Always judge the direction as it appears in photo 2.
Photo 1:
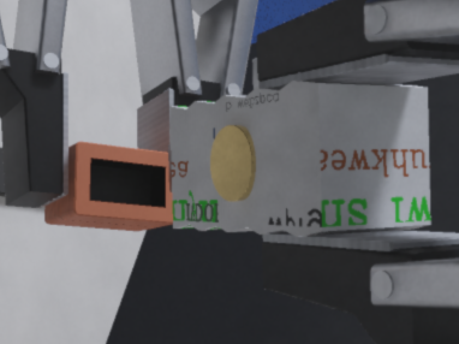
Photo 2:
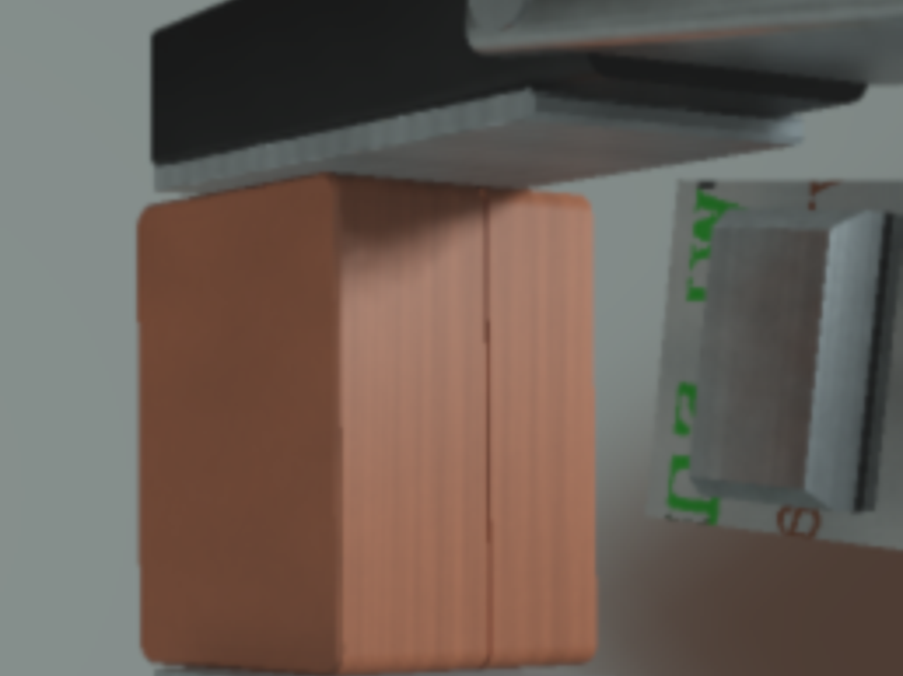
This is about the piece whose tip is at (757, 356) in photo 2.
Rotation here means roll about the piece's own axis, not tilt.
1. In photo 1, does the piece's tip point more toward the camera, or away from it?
away
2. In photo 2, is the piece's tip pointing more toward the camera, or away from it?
toward
